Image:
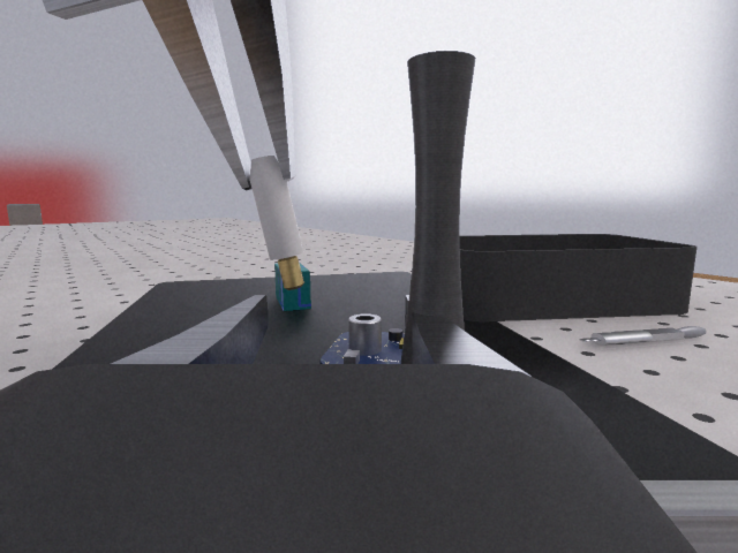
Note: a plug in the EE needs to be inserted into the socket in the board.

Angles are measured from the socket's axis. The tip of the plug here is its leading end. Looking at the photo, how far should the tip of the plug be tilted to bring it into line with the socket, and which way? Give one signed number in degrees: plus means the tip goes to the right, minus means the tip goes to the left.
-11°
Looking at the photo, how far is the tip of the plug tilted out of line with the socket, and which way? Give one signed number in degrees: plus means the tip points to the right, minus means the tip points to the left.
11°
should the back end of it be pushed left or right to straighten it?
right
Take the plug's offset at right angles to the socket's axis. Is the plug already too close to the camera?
Yes
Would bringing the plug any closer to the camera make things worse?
Yes
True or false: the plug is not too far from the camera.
True
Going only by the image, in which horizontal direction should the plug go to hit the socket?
Rightward
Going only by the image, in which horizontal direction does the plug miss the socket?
Leftward
